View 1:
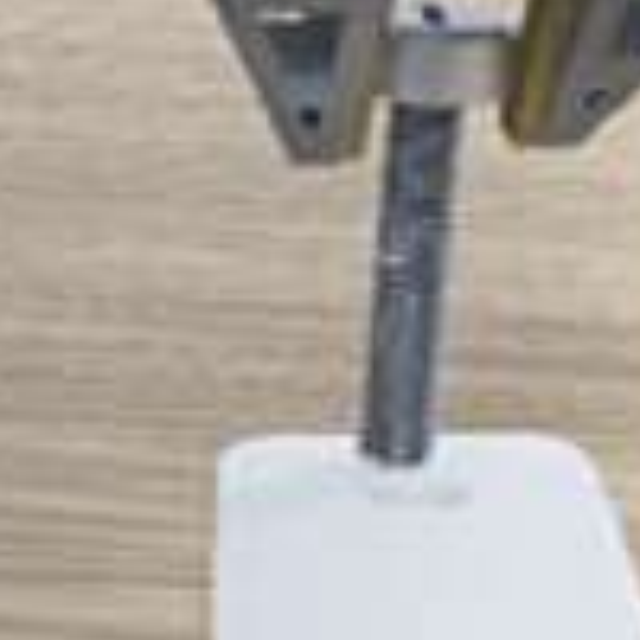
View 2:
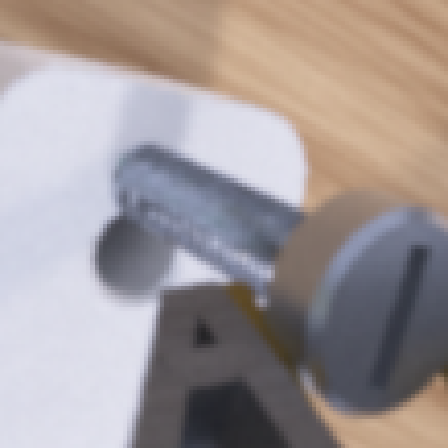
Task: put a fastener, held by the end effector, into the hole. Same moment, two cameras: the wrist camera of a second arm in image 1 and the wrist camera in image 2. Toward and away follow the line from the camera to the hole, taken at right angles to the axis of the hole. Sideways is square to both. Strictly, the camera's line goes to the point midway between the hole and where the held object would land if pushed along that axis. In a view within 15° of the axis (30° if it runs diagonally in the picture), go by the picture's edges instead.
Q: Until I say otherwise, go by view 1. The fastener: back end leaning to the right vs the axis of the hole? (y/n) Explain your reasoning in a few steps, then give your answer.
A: Tip at [394, 455]
30 mm back along its center line: [421, 152]
If it were straight, that would be at [400, 150]
The difference has a component of 21.0 px to the right
At about 10.73 px/mm, that's 21.0 / 10.73 = 2.0 mm
Its back end leans asin(2.0 / 30) = 4° that way, so its tip points to the left
=> Yes
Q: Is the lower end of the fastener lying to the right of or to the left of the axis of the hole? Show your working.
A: Tip at [394, 455], hole at [418, 490]
Gap along the axis ≈ 0.9 mm
Pushed straight in, it lands at [393, 464]
Its miss has a component of 25.4 px to the left
Scale that way ≈ 10.27 px/mm
Offset = 25.4 / 10.27 = 2.5 mm
=> Left
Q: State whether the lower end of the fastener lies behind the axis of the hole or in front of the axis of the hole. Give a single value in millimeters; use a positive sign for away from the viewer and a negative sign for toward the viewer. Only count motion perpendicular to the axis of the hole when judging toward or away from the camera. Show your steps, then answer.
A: View 1: tip at [394, 455], hole at [418, 490]
View 2: tip at [144, 180], hole at [138, 254]
Let g be the gap along the axis, d the offset away from view 1's camera, and s the offset to the right in view 1
s ≈ -2.5 mm
In view 1 it looks 3.4 mm out along the axis: 0.94 g + 0.34 d = 3.4
In view 2 it looks -6.3 mm across the axis (down is positive): -0.96 d - 0.3 s = -6.3
Solving: g = 1.0 mm, d = 7.3 mm
=> 7.3
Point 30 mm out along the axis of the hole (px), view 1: [426, 178]
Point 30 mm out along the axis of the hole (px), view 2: [275, 350]
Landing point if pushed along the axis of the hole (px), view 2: [140, 178]
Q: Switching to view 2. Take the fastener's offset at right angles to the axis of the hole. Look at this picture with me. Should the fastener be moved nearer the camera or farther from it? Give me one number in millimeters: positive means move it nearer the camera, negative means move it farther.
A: -4.2 mm
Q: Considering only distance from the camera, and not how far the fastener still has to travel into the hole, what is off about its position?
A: It is too close to the camera
